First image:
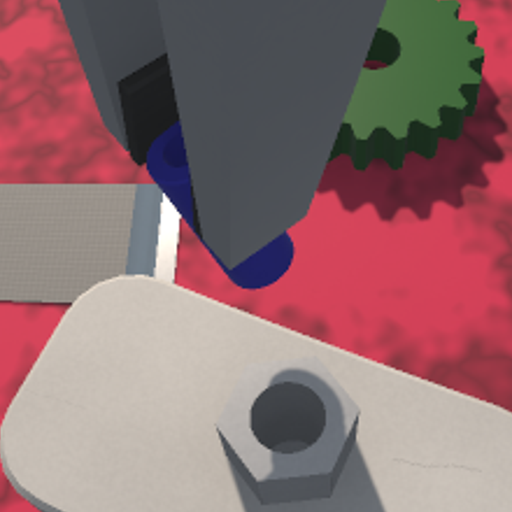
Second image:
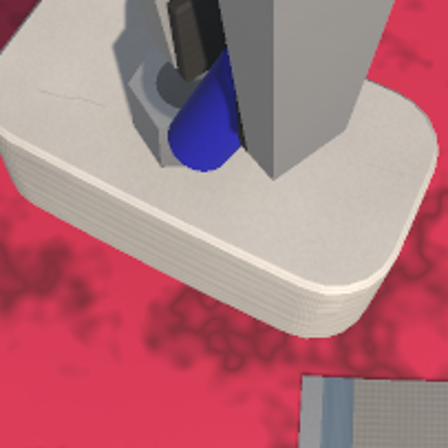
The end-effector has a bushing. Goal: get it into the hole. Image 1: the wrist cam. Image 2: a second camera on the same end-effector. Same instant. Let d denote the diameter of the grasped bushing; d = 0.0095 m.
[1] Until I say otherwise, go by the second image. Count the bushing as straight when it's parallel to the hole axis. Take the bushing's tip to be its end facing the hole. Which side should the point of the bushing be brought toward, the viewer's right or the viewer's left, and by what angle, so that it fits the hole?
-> The viewer's right, 17°
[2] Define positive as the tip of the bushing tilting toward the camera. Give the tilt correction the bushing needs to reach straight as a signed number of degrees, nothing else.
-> 6
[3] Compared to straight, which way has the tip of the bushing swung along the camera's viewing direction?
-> Away from the camera
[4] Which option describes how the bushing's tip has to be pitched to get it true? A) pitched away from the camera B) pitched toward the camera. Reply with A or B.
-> B
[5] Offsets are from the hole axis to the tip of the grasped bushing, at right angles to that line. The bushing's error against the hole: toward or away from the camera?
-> Toward
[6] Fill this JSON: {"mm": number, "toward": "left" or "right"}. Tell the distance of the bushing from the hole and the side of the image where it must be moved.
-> {"mm": 1.9, "toward": "left"}
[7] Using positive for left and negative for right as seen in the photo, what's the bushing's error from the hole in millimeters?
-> -1.9 mm
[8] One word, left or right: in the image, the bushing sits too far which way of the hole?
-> right
